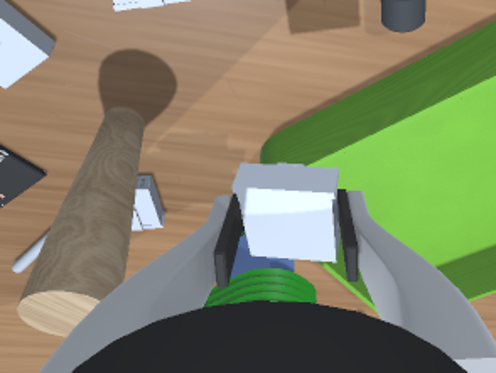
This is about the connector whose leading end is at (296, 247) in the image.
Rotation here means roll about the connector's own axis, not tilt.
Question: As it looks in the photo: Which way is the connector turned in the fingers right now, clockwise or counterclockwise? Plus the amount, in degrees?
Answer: 11° clockwise
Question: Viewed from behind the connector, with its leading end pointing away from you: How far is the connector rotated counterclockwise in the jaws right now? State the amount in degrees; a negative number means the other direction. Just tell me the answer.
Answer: -11
